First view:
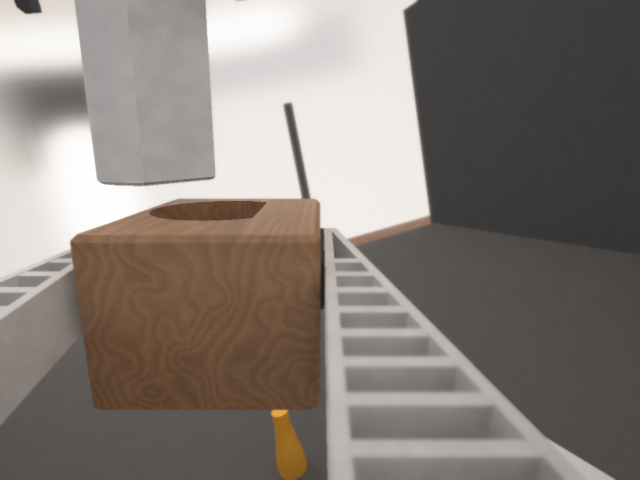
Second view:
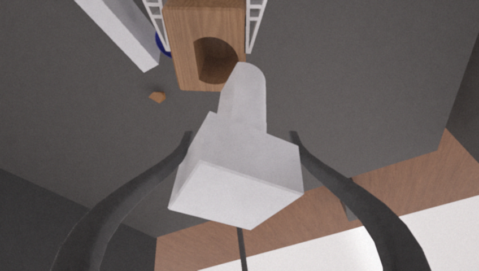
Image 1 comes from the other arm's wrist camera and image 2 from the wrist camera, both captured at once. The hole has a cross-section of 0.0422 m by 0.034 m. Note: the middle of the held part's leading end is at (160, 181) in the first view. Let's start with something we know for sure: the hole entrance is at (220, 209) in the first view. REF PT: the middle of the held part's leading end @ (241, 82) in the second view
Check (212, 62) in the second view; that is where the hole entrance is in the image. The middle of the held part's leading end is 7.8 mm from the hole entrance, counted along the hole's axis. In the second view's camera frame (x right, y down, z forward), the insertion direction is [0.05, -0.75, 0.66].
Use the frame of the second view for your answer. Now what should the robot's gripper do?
Roll the held part 27° counterclockwise, as seen from its back end. Shift the held part 0.025 m left and 0.008 m to the near side. Then push it straight in.
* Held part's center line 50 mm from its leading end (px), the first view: (146, 22)
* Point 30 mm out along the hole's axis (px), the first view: (215, 110)
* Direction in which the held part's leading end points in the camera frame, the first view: [0.00, 0.97, 0.22]
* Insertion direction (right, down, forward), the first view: [0.00, 0.97, 0.22]
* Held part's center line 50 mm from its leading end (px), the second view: (237, 127)
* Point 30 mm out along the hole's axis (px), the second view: (206, 85)
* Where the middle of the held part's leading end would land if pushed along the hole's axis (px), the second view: (241, 76)
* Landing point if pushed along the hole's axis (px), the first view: (162, 203)
